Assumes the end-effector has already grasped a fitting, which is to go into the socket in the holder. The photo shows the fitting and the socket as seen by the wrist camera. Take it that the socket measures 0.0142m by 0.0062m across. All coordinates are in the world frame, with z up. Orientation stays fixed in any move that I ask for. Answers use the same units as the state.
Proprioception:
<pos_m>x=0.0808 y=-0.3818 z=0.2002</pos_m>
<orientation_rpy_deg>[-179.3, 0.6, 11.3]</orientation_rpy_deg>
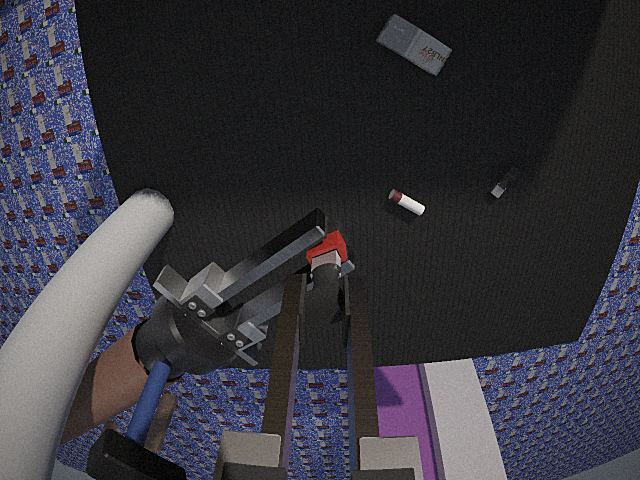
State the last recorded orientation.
[-179.3, 0.6, 11.3]
